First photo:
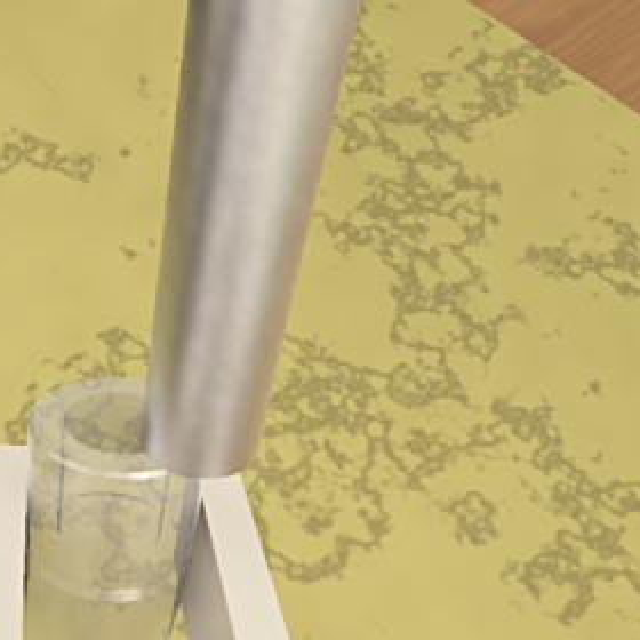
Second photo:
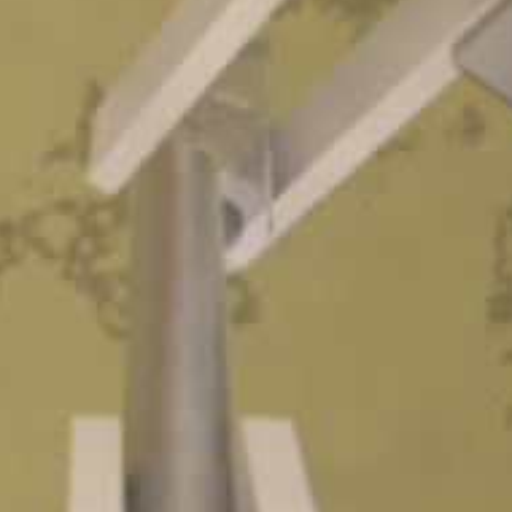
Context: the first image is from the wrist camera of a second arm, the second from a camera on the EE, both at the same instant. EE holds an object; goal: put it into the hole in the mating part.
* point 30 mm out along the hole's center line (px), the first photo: (155, 111)
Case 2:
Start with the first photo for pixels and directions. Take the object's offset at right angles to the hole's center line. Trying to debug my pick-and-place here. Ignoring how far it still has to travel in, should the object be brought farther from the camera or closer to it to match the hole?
Farther
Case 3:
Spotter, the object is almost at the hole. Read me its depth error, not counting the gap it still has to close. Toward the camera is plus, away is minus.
+3.1 mm
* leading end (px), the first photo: (198, 443)
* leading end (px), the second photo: (175, 183)
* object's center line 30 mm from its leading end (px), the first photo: (251, 125)
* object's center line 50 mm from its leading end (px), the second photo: (176, 482)
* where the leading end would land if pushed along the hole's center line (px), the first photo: (197, 446)
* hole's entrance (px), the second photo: (199, 229)
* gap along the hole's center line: 0.4 mm
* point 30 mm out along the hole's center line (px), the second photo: (193, 392)
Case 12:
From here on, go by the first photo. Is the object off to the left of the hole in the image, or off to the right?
It's off to the right.
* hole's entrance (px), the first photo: (120, 421)
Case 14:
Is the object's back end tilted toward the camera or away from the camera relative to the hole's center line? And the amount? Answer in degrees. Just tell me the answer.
toward, 2°
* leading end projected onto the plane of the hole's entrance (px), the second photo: (175, 181)
